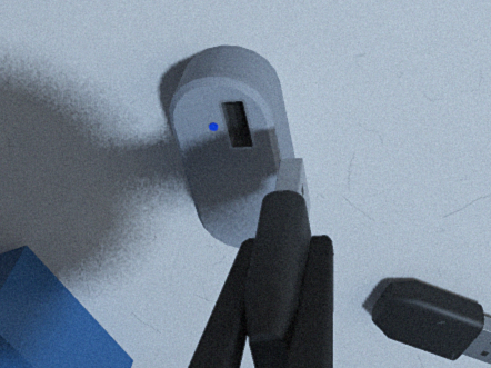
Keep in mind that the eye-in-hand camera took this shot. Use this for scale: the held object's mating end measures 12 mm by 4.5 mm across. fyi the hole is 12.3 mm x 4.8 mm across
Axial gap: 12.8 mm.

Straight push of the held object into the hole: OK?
No. Swing the held object's back end 2.1 degrees to the far side, pivoting on its tip. Shift the held object 14.3 mm left. Then push it straight in.
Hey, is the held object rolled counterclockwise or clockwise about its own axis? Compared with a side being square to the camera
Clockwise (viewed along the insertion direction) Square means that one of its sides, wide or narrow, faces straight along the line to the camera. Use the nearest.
counterclockwise
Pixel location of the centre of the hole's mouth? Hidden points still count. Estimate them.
(237, 124)
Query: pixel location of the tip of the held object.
(295, 181)
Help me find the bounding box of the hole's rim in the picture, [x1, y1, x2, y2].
[220, 100, 253, 147]
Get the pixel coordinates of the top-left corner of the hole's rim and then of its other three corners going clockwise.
(220, 102), (242, 100), (253, 146), (232, 147)
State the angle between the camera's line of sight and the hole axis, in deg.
41.3 degrees
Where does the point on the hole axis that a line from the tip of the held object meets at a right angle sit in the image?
(224, 167)
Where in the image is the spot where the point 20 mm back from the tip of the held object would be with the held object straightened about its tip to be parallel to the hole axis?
(281, 265)
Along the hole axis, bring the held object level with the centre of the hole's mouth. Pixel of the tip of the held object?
(302, 137)
